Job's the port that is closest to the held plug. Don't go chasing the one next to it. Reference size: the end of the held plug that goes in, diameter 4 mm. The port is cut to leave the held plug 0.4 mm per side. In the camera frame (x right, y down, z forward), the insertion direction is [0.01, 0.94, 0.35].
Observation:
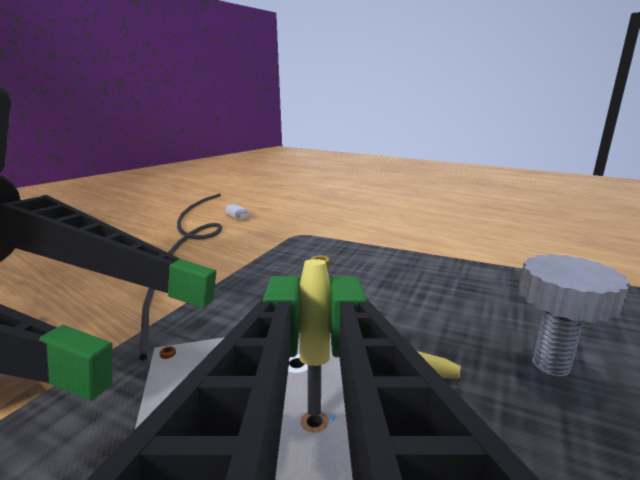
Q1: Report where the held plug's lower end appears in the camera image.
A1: [314, 413]

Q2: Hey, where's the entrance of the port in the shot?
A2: [314, 421]

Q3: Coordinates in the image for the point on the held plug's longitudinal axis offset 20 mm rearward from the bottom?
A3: [314, 351]

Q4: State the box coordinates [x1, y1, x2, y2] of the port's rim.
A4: [306, 415, 322, 427]

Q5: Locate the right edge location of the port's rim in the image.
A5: [322, 421]

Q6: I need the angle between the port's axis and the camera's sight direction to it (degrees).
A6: 44

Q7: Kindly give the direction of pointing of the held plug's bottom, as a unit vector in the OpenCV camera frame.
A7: [-0.01, 0.98, 0.21]

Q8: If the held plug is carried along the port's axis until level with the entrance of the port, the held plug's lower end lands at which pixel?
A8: [314, 419]

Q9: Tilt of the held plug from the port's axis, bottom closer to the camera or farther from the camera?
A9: closer

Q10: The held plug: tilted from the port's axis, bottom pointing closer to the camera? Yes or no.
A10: yes

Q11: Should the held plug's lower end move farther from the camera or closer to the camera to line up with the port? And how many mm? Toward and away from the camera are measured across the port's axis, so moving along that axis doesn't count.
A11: 0.6 mm closer

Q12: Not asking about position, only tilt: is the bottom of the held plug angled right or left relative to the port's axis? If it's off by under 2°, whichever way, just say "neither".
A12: neither
